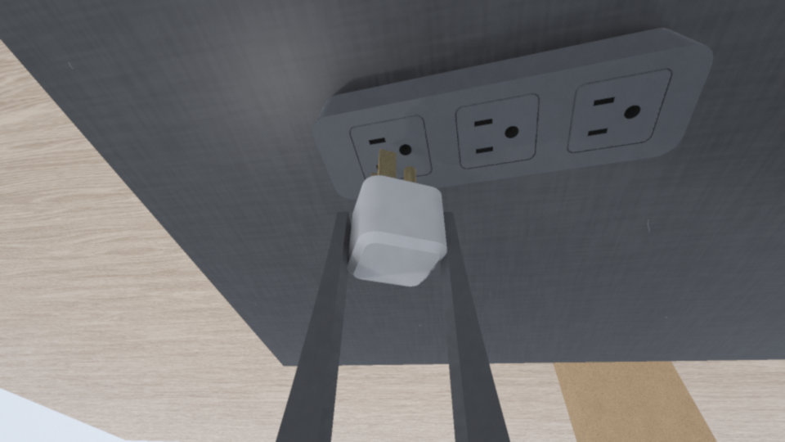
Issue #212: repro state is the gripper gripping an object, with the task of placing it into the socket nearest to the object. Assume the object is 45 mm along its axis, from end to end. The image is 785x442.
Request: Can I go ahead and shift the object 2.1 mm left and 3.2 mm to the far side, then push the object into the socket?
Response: Not yet. Swing the object's tail end 3 deg left and 10 deg to the near side, pivoting on its leading end. Turn it 30 deg counterclockwise, as seen from its tail end. Then make that move, and push it straight in.

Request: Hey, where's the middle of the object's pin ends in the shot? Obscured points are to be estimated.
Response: (395,166)

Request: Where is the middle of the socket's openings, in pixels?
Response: (392,152)

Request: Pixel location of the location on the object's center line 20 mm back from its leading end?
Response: (395,205)

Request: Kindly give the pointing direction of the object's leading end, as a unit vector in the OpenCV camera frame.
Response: [0.01, -0.80, 0.60]

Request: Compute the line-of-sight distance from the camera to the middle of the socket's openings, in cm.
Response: 14.6 cm

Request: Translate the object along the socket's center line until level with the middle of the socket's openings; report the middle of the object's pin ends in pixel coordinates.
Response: (397,146)
